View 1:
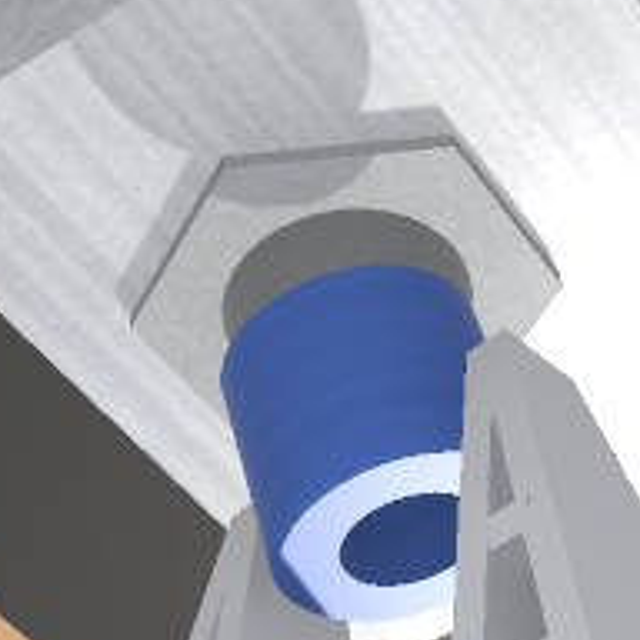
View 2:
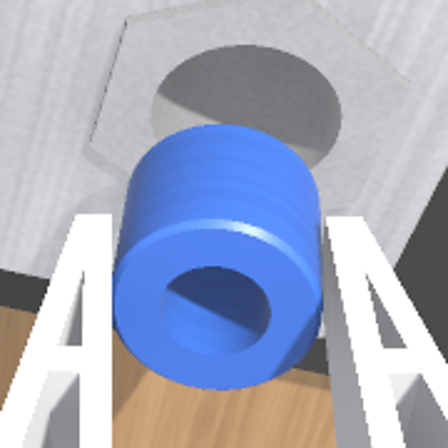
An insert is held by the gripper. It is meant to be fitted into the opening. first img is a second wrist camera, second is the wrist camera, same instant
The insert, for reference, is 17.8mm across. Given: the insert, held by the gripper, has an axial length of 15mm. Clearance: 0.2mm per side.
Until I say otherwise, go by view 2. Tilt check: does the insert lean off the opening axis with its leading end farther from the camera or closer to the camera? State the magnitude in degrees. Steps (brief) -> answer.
If it were straight, the insert would be seen about 45° from end-on
It's seen about 35° from end-on
Its tail end leans 45 - 35 = 10° closer to the camera, so its leading end points farther from the camera
Answer: Farther, 10°
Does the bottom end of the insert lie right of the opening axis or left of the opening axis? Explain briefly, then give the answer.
Leading end at (222, 206), opening at (245, 119)
Gap along the axis ≈ 9.0 mm
Pushed straight in, it lands at (224, 140)
Its miss has a component of 20.7 px left
Scale that way ≈ 10.46 px/mm
Offset = 20.7 / 10.46 = 2.0 mm
Answer: Left
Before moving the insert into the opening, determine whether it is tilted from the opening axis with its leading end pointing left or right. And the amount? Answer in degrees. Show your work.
Leading end at (222, 206)
10 mm back along its center line: (217, 273)
If it were straight, that would be at (219, 289)
The difference has a component of 2.6 px left
At about 11.66 px/mm, that's 2.6 / 11.66 = 0.2 mm
Its tail end leans asin(0.2 / 10) = 1° that way, so its leading end points right
Answer: Right, 1°
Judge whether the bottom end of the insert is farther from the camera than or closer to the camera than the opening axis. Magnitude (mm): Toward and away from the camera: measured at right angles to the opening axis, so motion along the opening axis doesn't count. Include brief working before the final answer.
View 2: leading end at (222, 206), opening at (245, 119)
View 1: leading end at (350, 358), opening at (347, 307)
Let g be the gap along the axis, d the offset away from view 2's camera, and s the offset to the right in view 2
s ≈ -2.0 mm
In view 2 it looks 8.1 mm out along the axis: 0.67 g + 0.75 d + 0.01 s = 8.1
In view 1 it looks 3.4 mm out along the axis: 0.67 g - 0.57 d + 0.49 s = 3.4
Solving: g = 8.9 mm, d = 2.8 mm
Answer: Farther, 2.8 mm
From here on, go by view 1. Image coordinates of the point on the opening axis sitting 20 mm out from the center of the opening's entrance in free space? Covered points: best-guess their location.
(379, 515)
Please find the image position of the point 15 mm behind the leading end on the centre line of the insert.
(411, 538)
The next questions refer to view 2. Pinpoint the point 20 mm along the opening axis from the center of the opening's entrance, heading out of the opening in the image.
(243, 277)
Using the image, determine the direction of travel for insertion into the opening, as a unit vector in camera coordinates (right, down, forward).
[0.07, -0.62, 0.78]
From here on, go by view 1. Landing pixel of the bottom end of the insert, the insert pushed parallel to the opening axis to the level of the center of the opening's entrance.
(337, 272)
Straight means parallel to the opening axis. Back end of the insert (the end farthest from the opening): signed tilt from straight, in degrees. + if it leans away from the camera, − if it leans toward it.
7°
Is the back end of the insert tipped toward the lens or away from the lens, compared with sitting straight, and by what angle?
Away from the lens, 7°
